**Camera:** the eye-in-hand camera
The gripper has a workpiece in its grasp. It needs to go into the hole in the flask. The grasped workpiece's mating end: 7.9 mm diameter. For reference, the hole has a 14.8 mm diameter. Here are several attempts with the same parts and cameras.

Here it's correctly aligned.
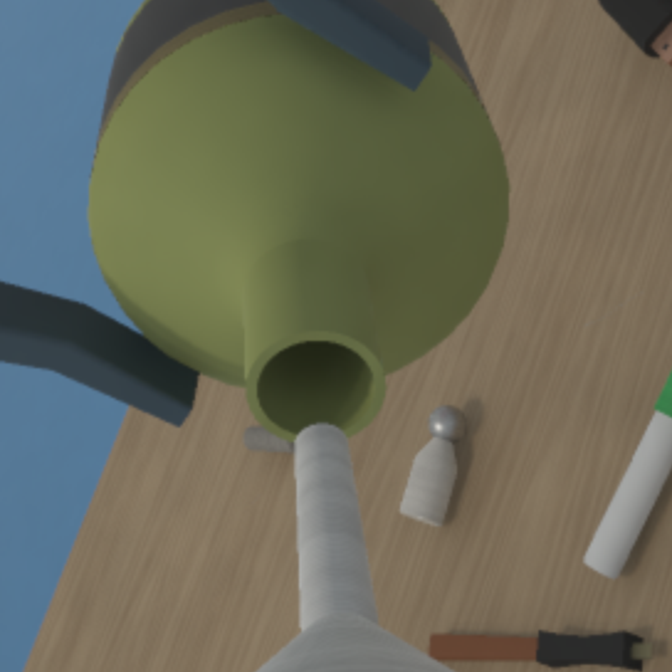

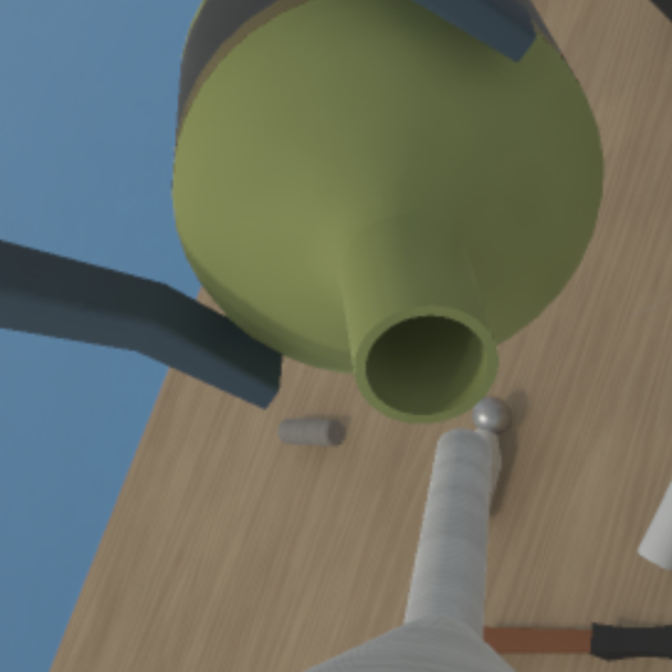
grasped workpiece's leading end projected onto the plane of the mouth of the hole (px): (451, 398)
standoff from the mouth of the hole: 0.98 cm

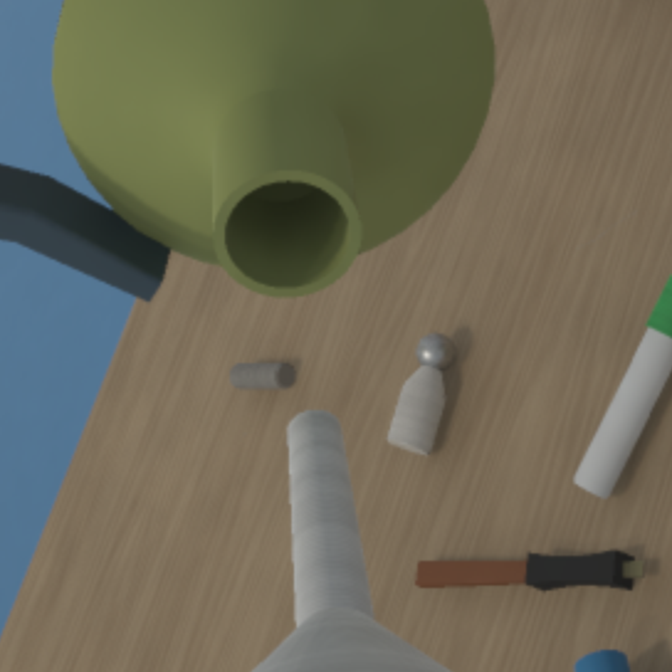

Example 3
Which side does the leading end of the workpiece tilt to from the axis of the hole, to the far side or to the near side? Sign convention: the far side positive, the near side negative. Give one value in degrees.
-1.6
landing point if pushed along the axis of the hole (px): (308, 371)
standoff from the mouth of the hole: 1.12 cm

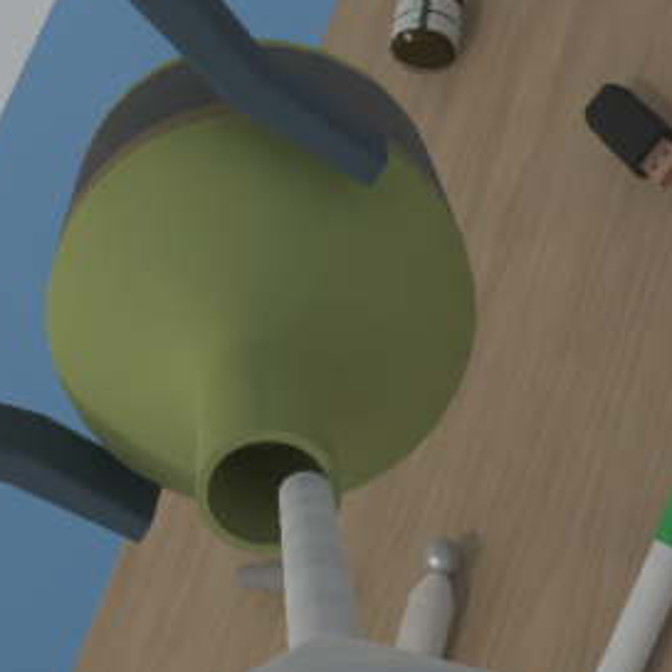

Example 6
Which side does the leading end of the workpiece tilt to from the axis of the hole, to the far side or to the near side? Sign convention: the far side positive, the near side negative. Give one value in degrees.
1.7
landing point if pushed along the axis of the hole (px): (305, 493)
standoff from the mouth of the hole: 0.03 cm

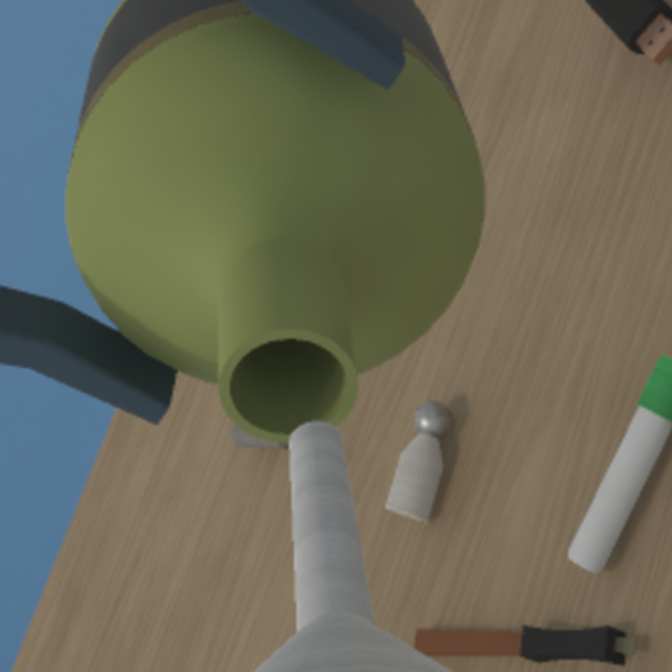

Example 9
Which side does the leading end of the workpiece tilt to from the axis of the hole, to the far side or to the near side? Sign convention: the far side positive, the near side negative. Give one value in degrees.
-0.2
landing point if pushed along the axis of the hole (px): (310, 383)
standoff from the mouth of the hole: 1.14 cm

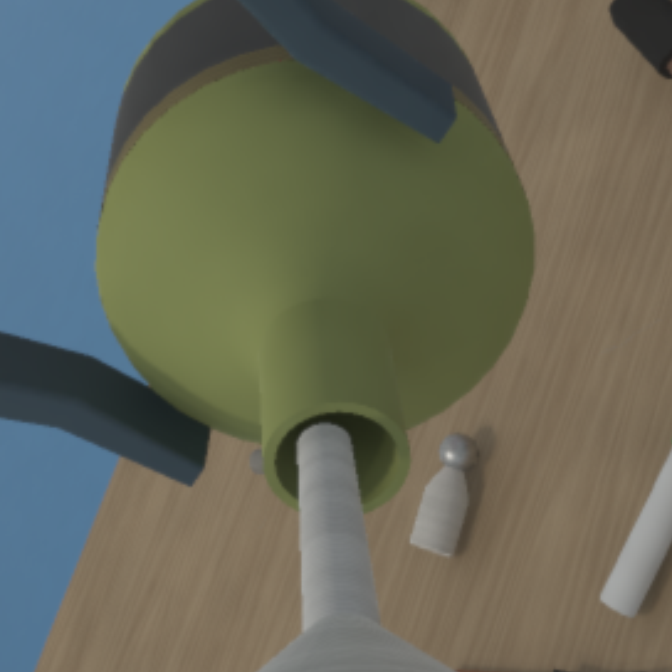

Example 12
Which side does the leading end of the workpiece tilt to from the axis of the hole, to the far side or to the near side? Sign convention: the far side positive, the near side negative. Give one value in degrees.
0.0
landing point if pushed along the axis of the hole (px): (324, 444)
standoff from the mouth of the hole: 0.02 cm

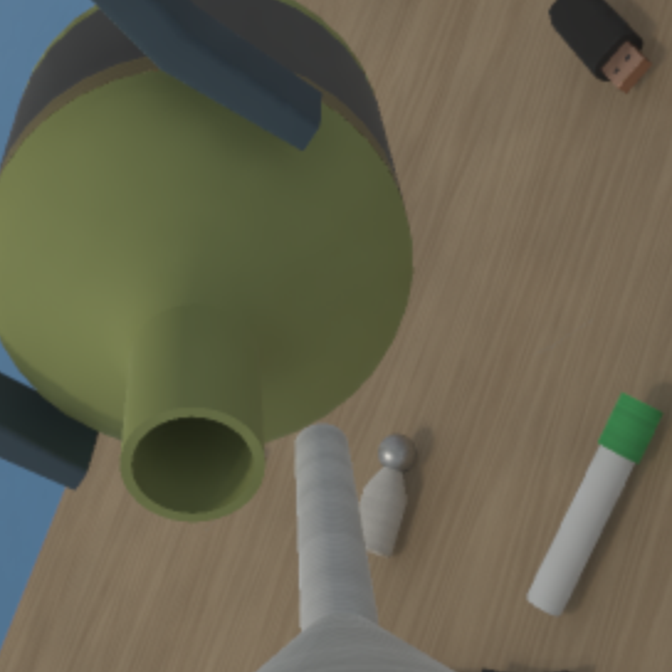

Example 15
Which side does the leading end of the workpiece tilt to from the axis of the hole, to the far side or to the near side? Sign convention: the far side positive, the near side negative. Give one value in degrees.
0.0
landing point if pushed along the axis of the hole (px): (320, 434)
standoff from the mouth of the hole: 0.19 cm

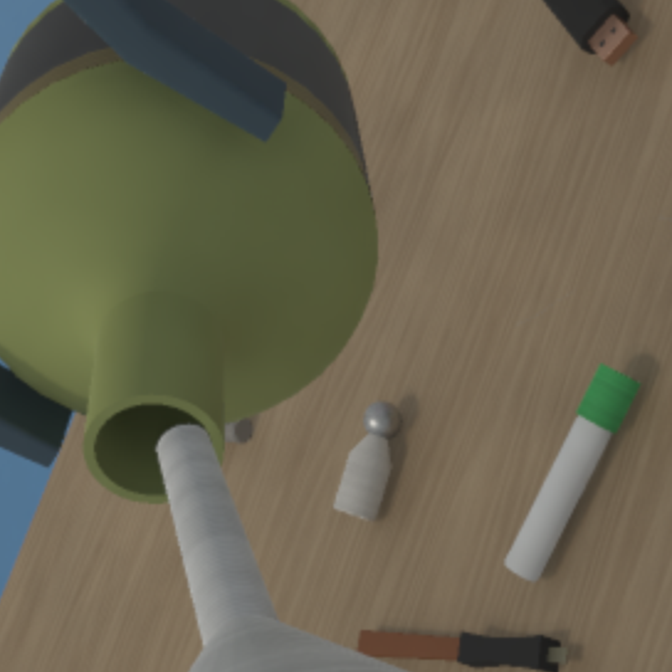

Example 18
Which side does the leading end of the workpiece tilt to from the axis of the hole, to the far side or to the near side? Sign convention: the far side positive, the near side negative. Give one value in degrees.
1.3
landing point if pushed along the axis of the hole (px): (185, 402)
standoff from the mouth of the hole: 0.77 cm
